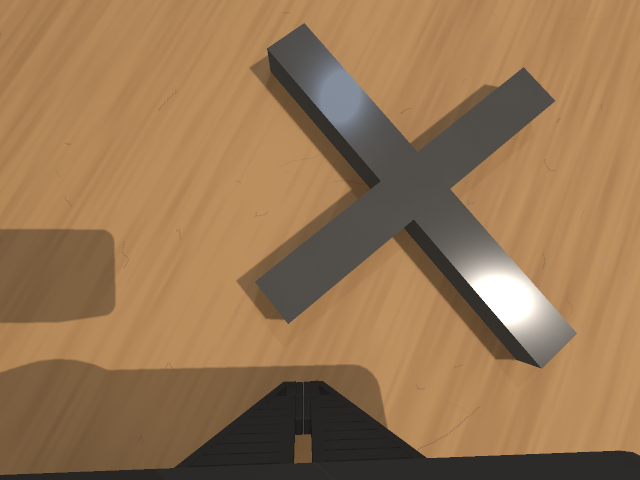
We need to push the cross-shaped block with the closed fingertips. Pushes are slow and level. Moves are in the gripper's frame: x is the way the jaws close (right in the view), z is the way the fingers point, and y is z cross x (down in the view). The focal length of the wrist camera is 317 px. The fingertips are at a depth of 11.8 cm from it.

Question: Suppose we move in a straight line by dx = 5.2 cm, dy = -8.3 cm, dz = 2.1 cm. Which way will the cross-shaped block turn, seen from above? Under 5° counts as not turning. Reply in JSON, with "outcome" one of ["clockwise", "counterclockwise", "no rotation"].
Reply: {"outcome": "no rotation"}
